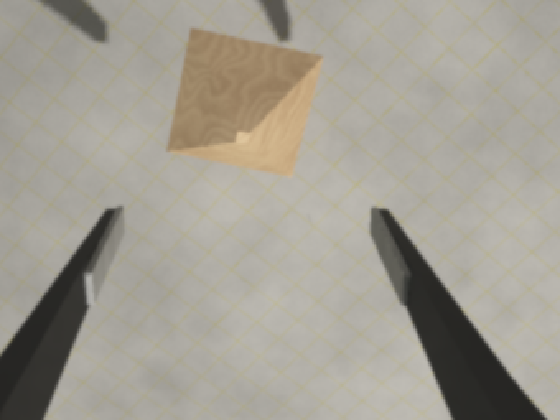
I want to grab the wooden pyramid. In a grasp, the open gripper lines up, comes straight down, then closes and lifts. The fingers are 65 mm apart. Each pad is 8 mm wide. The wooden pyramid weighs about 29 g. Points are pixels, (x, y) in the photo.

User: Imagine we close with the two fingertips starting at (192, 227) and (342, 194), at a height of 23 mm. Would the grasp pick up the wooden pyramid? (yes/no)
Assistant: no
